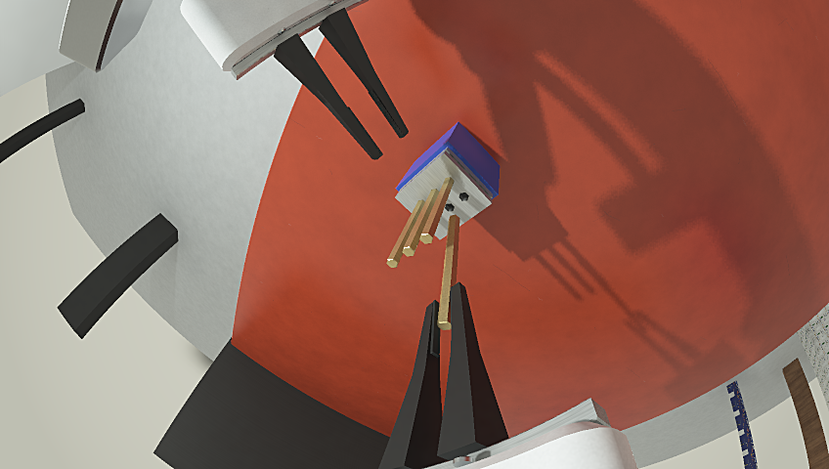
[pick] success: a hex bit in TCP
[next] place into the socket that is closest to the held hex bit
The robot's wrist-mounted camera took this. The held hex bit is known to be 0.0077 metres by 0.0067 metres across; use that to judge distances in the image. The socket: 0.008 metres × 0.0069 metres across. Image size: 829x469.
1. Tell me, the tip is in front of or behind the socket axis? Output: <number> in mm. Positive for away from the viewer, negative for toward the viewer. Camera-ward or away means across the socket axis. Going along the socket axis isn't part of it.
-1.6
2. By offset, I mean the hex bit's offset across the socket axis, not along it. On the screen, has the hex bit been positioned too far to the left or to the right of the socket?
It has been positioned too far to the left.
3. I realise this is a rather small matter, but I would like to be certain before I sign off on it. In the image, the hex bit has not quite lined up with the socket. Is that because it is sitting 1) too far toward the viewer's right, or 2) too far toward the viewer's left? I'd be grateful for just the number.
2
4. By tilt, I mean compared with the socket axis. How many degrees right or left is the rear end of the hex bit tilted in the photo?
7.2° right.
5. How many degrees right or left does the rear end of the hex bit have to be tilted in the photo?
7.2° left.
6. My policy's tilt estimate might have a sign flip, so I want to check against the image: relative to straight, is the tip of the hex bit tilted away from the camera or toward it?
The tip is tilted toward the camera.
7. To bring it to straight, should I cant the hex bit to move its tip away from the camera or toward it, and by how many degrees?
Tip away from the camera, 2.8°
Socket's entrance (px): (463, 196)
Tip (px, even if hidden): (454, 218)
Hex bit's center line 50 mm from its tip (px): (449, 274)
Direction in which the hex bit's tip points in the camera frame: [0.14, -0.63, 0.76]
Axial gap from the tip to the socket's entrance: 35.3 mm
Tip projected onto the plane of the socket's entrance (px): (461, 194)
